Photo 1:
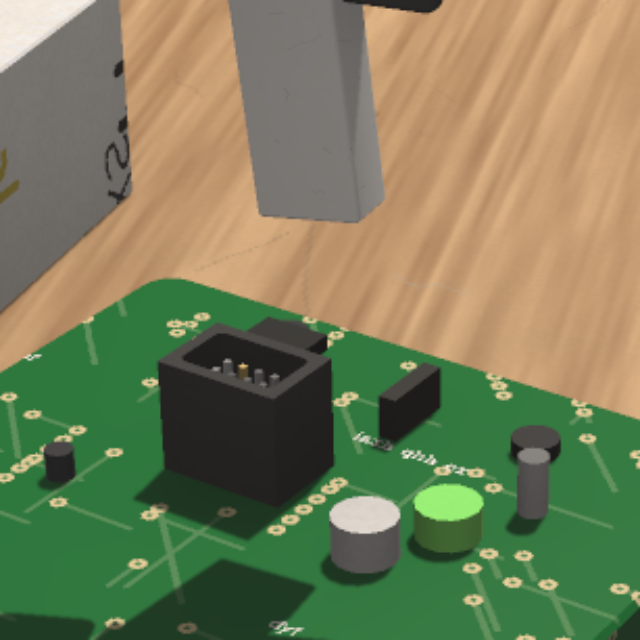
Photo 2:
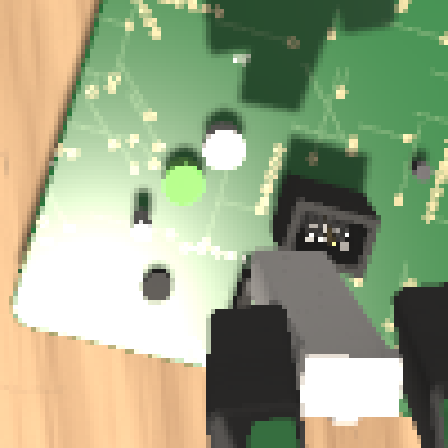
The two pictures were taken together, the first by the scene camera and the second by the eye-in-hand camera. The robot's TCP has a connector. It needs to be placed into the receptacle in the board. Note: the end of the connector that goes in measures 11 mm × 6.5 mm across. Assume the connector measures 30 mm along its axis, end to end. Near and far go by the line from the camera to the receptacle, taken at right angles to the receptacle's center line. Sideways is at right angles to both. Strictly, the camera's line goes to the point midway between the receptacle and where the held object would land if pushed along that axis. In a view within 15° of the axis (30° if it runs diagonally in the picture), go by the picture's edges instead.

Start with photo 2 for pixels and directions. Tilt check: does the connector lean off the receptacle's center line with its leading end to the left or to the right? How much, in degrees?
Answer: 5° left
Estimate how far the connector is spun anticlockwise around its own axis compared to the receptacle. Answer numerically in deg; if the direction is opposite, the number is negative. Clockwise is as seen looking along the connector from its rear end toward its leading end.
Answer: 9
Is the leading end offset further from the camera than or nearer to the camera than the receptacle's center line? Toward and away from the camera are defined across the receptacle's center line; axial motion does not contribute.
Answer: nearer
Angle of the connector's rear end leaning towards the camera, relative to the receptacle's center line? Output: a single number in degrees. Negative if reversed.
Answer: -5
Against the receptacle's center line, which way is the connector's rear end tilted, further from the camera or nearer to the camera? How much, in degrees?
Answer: 5° further
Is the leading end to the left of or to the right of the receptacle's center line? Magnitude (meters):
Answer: 0.008 m left
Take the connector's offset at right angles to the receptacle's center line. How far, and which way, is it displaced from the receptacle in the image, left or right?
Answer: 8 mm left
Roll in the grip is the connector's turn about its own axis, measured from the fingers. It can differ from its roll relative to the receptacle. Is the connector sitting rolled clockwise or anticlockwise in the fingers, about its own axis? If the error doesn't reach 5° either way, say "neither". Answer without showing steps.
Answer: clockwise
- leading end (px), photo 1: (322, 208)
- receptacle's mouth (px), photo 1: (244, 359)
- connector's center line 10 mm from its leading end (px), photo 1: (309, 109)
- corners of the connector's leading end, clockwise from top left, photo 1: (256, 217), (287, 192), (388, 199), (358, 224)
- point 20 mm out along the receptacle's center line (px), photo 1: (236, 181)
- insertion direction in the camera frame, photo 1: [-0.01, 0.85, 0.52]
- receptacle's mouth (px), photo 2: (330, 239)
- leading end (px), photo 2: (287, 271)
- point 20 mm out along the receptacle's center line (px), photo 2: (356, 294)
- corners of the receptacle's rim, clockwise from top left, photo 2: (303, 209), (370, 226), (357, 268), (291, 252)
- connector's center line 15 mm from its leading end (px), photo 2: (316, 323)
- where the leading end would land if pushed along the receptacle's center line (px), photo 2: (269, 218)
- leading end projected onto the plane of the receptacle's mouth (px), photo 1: (327, 391)
